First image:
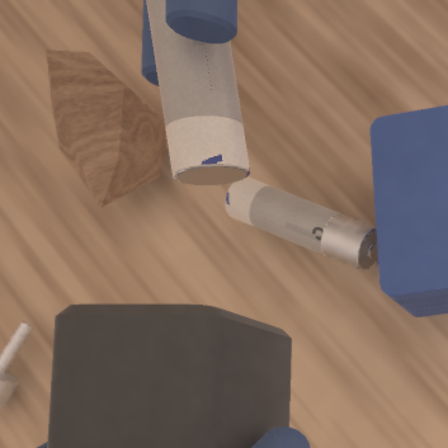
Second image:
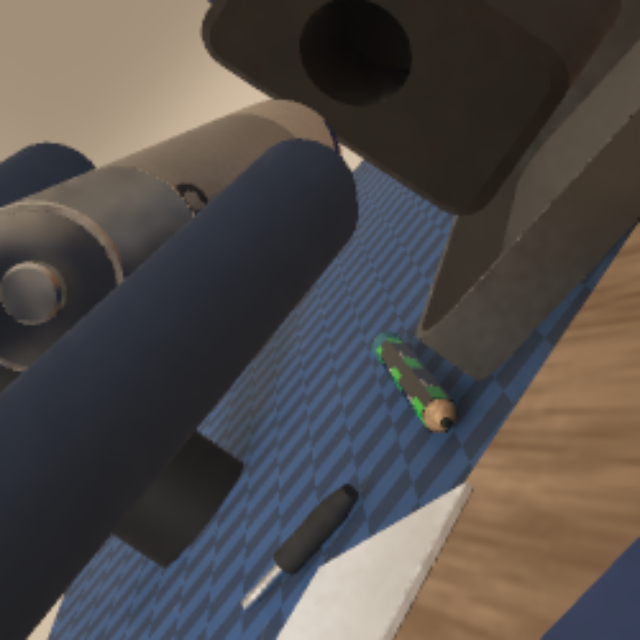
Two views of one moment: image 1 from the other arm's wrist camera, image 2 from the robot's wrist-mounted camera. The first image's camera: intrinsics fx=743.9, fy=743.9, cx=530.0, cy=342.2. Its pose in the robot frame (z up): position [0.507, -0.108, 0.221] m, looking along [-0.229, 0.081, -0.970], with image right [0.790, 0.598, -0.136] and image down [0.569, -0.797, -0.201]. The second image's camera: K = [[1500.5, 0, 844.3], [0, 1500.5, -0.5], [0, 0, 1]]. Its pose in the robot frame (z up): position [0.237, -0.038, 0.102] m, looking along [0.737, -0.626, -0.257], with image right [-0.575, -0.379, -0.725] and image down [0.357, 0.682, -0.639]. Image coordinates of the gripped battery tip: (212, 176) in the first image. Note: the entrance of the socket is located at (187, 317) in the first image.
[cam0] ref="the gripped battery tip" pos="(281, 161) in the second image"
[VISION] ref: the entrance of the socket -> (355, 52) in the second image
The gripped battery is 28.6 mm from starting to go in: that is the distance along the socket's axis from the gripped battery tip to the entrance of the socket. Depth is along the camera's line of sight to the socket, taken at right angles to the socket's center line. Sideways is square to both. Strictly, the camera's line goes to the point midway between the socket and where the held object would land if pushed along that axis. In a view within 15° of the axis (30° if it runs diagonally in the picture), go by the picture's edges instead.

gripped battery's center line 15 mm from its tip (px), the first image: (201, 102)
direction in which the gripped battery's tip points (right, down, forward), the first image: [0.16, 0.99, -0.02]
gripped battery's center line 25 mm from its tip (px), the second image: (180, 214)
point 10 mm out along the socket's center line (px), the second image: (326, 76)
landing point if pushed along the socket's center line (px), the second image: (370, 80)
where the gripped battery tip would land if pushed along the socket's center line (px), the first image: (206, 319)
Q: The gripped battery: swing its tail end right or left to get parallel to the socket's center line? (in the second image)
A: left
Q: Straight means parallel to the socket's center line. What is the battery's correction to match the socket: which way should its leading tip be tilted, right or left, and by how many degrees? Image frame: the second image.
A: Right, 2 degrees
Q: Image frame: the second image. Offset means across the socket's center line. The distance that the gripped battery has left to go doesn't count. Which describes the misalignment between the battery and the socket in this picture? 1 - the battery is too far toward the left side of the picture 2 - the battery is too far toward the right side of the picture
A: 2
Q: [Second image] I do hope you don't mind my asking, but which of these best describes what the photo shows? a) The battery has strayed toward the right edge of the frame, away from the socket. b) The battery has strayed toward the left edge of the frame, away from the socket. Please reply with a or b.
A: a
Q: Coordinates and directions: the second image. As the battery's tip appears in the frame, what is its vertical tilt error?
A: Tip tilted down
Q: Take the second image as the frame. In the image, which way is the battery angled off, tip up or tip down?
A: Tip down
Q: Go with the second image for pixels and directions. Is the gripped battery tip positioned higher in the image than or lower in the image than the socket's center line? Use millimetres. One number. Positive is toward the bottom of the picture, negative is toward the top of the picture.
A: 3.8
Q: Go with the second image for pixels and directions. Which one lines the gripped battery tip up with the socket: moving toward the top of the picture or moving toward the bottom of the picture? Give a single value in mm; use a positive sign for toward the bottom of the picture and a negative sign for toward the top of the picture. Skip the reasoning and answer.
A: -3.8
